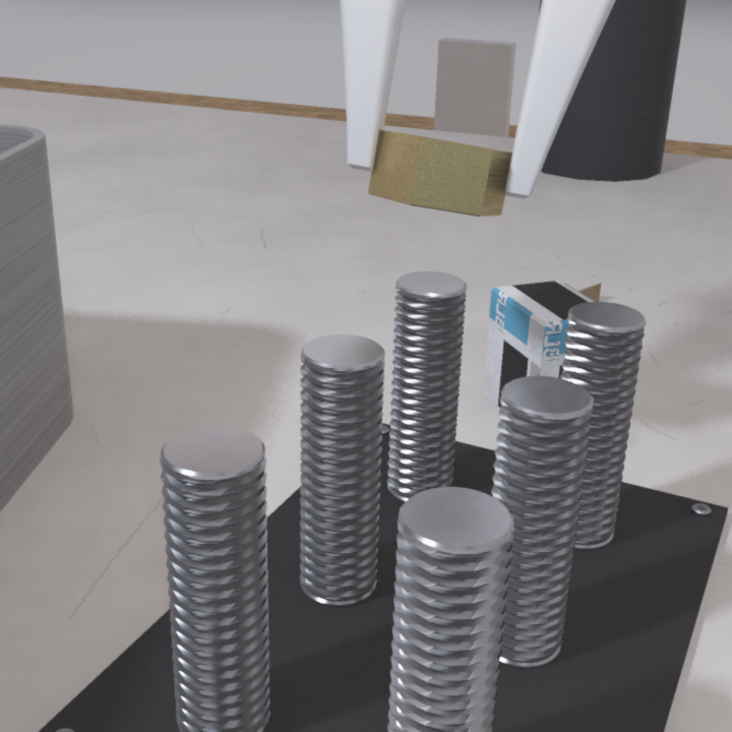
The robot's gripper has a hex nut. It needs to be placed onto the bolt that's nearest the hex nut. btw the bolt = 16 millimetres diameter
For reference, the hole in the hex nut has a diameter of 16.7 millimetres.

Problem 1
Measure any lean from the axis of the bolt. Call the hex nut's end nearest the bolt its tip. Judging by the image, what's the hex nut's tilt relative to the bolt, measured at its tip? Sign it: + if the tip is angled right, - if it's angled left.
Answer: -7°
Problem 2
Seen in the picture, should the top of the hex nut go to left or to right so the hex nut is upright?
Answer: left
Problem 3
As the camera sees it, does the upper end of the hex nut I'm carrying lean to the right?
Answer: Yes
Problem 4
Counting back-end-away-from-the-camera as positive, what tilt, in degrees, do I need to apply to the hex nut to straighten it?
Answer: -11 degrees
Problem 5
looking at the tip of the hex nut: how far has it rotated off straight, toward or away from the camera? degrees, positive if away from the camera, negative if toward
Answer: -11°
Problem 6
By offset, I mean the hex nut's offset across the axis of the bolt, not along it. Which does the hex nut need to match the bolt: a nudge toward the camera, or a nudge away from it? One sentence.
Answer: It needs a nudge toward the camera.
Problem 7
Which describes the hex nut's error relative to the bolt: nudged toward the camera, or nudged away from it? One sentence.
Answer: It's nudged away from the camera.
